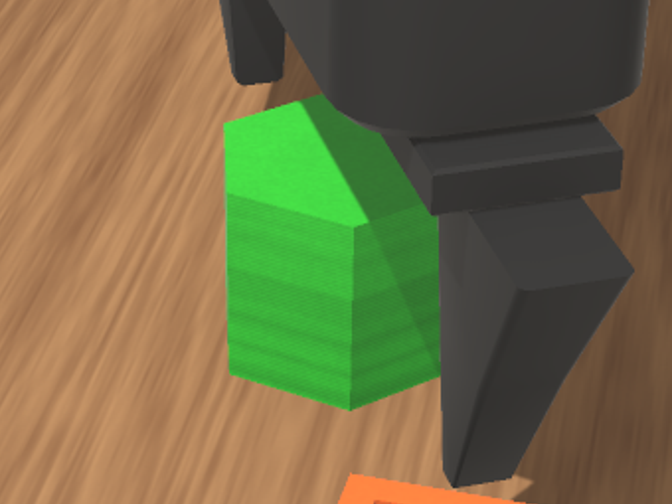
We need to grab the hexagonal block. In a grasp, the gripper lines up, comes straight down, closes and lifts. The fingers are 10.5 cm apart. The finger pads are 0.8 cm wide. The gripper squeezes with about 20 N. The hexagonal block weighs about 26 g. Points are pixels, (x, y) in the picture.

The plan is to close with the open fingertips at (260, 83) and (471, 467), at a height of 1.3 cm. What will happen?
It's held firmly, and lifts cleanly.
